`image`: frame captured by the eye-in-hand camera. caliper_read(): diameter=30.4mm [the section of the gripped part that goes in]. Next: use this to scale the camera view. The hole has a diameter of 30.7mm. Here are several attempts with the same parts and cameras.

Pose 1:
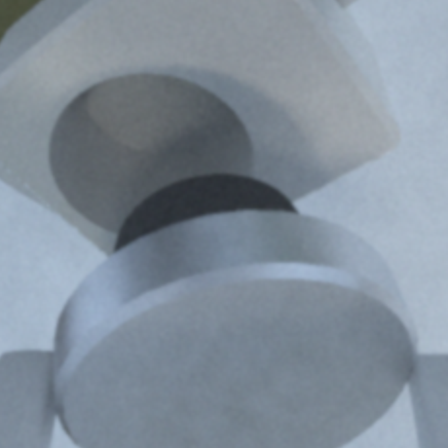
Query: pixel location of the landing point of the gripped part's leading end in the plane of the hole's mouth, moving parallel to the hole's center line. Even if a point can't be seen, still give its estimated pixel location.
(212, 190)

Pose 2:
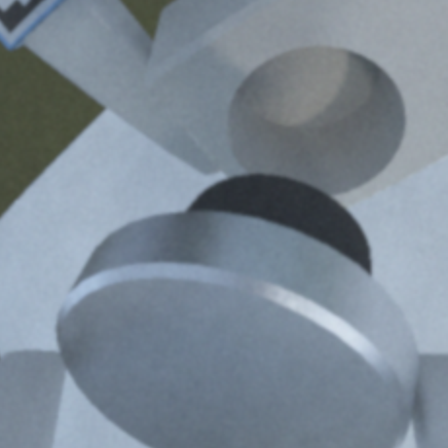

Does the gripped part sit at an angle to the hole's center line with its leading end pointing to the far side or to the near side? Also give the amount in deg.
Near side, 1 degree

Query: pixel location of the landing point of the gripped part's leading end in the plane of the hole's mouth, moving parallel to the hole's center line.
(269, 129)

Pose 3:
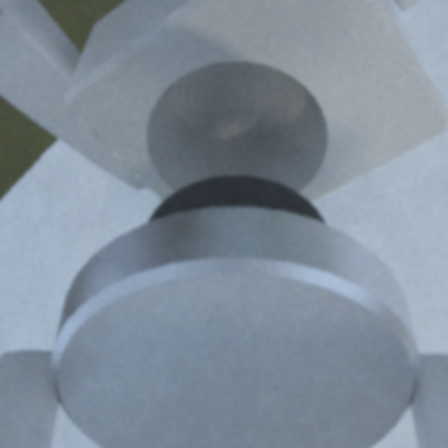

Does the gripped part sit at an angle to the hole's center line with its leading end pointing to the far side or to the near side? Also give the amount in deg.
0 degrees

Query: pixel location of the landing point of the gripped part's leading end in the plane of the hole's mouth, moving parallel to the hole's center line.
(237, 142)

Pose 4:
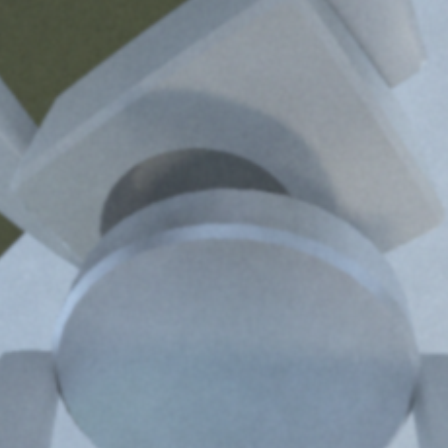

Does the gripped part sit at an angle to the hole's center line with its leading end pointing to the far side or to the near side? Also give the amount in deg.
Far side, 6 degrees

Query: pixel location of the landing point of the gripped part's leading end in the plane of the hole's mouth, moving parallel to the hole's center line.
(246, 239)

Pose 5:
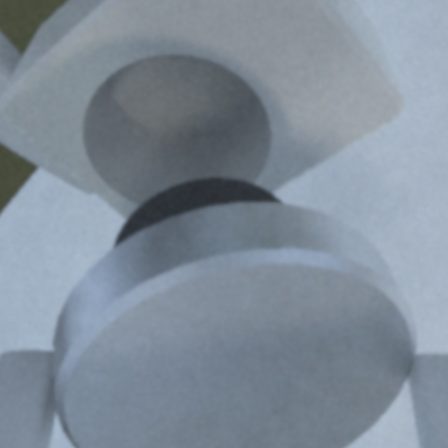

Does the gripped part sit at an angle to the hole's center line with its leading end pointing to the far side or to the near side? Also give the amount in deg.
Far side, 3 degrees

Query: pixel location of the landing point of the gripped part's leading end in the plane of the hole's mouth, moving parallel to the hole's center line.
(211, 158)

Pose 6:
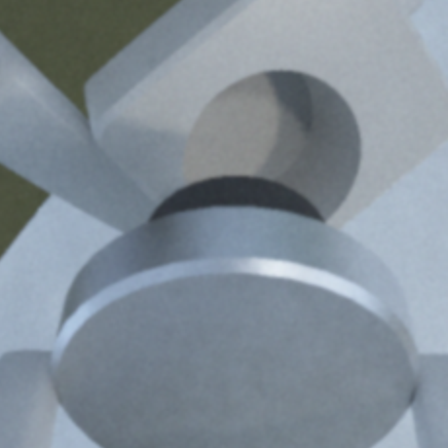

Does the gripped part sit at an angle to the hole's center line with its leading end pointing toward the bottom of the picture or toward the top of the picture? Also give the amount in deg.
Up, 15 degrees

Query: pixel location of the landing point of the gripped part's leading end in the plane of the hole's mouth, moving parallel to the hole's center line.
(205, 197)

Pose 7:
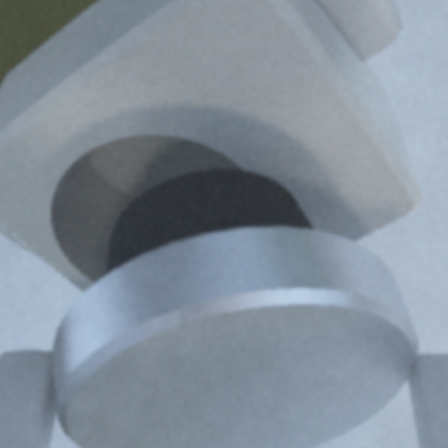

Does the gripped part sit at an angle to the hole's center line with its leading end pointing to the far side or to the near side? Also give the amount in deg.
Near side, 8 degrees

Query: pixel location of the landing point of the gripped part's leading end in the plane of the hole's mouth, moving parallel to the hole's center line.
(208, 222)

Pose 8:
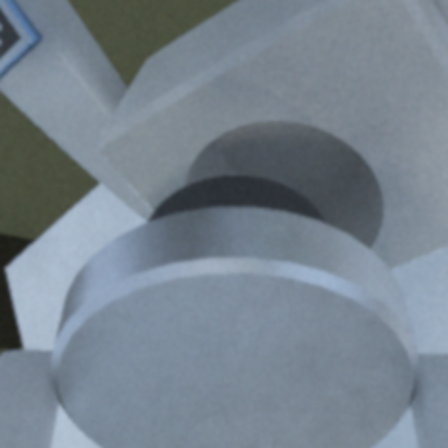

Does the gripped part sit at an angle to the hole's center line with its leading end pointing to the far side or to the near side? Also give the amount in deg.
0 degrees

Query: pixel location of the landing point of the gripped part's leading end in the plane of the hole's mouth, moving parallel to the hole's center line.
(248, 200)
